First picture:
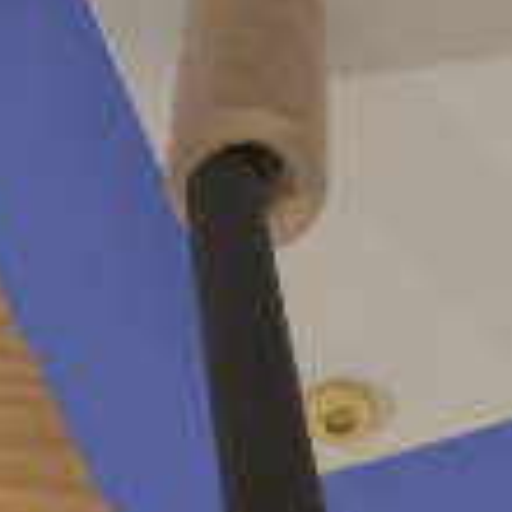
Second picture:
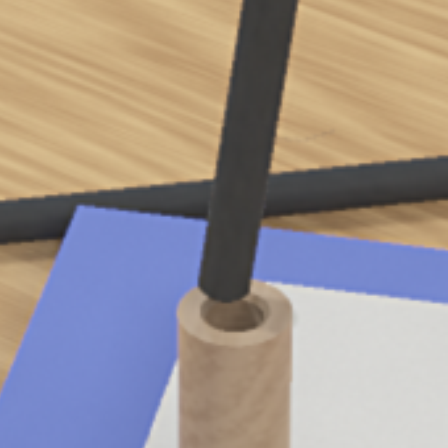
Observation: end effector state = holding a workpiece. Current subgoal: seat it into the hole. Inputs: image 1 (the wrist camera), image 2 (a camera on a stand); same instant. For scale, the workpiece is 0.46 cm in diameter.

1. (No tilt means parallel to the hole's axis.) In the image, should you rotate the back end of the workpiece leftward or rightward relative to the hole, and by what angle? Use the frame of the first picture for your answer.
Leftward, 5°
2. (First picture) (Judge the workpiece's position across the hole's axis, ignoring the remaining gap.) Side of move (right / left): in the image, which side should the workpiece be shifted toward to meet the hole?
Right
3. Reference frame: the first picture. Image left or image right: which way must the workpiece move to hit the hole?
Image right
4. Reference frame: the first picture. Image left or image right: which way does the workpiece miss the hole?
Image left
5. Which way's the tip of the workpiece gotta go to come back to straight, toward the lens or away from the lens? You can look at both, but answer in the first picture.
Toward
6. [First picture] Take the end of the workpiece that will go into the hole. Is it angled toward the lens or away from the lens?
Away from the lens
